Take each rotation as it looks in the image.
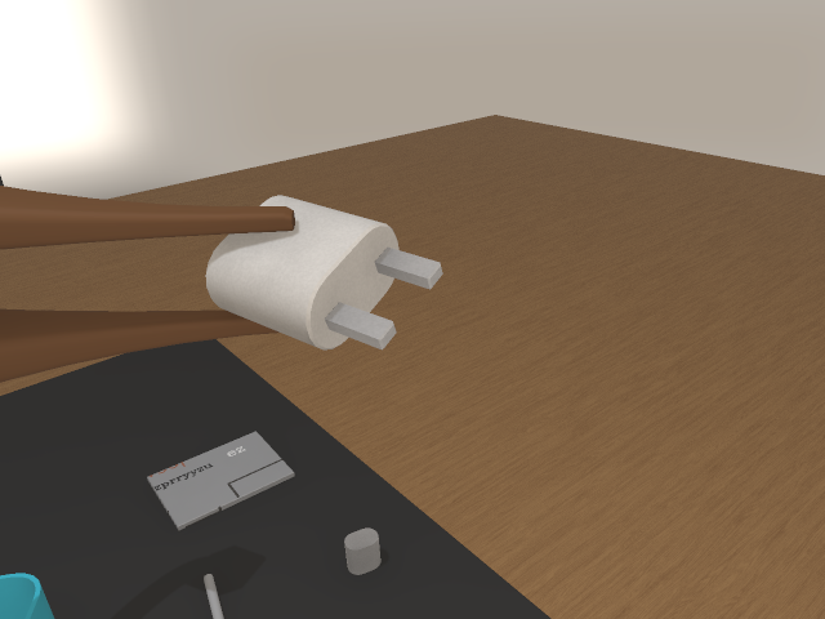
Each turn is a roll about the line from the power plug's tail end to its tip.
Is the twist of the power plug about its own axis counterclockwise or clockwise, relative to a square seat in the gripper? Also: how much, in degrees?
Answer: Counterclockwise, 17.7°
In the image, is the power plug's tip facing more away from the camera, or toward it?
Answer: Toward
